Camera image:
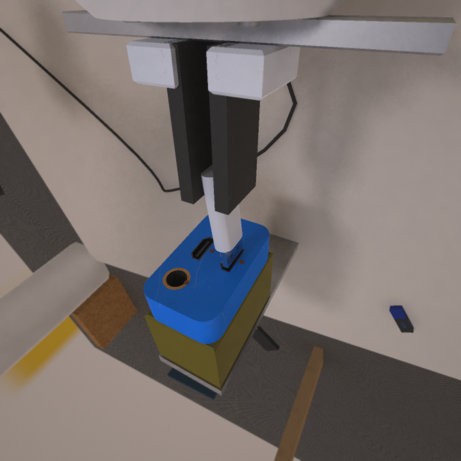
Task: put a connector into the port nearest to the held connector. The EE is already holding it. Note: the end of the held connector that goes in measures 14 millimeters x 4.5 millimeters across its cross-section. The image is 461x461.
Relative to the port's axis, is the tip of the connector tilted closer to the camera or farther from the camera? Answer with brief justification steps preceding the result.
If it were straight, the connector would be seen about 43° from end-on
It's seen about 49° from end-on
Its back end leans 49 - 43 = 6° farther from the camera, so its tip points closer to the camera
=> closer

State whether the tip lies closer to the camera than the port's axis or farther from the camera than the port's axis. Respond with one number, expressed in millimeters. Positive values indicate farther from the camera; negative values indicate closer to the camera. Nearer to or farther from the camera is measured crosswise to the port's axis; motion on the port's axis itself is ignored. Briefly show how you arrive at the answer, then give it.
Tip at [231, 257], port at [231, 258]
Gap along the axis ≈ 0.7 mm
Pushed straight in, it lands at [231, 258]
Its miss has a component of 0.1 px farther from the camera
Scale that way ≈ 1.62 px/mm
Offset = 0.1 / 1.62 = 0.1 mm
=> 0.1

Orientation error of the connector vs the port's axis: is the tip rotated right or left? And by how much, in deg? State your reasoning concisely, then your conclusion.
Tip at [231, 257]
20 mm back along its center line: [225, 220]
If it were straight, that would be at [229, 223]
The difference has a component of 3.7 px left
At about 2.43 px/mm, that's 3.7 / 2.43 = 1.5 mm
Its back end leans asin(1.5 / 20) = 4° that way, so its tip points right
=> 4° right

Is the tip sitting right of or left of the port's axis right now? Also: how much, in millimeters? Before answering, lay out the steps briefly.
Tip at [231, 257], port at [231, 258]
Gap along the axis ≈ 0.7 mm
Pushed straight in, it lands at [231, 258]
Its miss has a component of 0.1 px right
Scale that way ≈ 2.2 px/mm
Offset = 0.1 / 2.2 = 0.0 mm
=> 0.0 mm
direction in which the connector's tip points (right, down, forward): [0.12, 0.81, 0.58]
